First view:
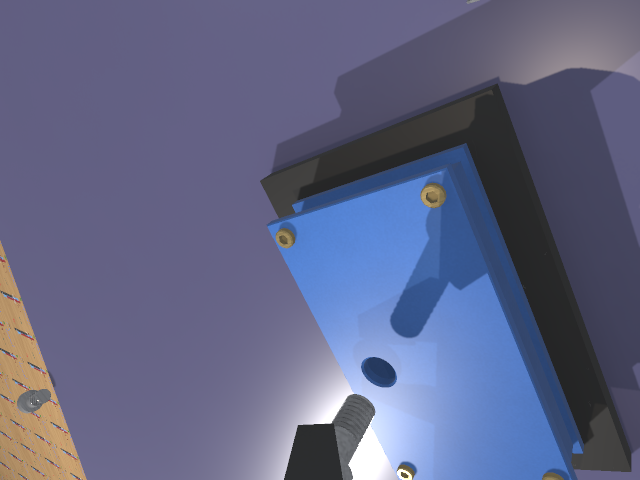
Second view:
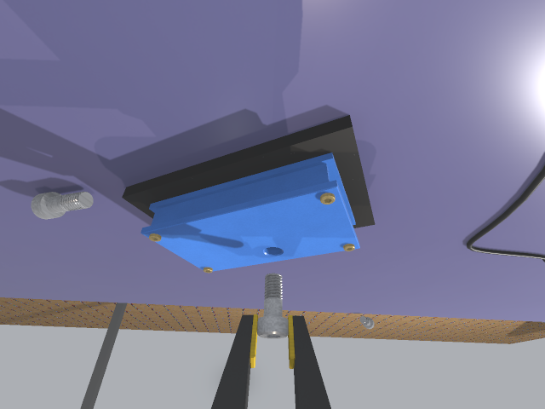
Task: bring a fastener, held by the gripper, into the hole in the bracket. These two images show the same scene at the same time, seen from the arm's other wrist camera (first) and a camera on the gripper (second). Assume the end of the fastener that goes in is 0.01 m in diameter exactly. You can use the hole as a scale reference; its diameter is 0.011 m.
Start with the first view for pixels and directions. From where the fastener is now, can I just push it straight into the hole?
Yes. It's lined up and straight, so push it straight in.
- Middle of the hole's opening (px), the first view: [378, 372]
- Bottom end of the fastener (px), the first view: [360, 406]
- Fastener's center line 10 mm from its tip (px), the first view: [346, 430]
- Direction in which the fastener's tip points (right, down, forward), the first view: [0.46, -0.45, 0.76]
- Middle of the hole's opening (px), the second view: [273, 251]
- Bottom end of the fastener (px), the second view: [273, 276]
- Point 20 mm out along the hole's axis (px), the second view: [272, 285]
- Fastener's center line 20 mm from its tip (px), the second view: [273, 313]
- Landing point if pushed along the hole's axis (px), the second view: [274, 251]
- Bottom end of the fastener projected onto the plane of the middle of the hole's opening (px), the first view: [379, 373]
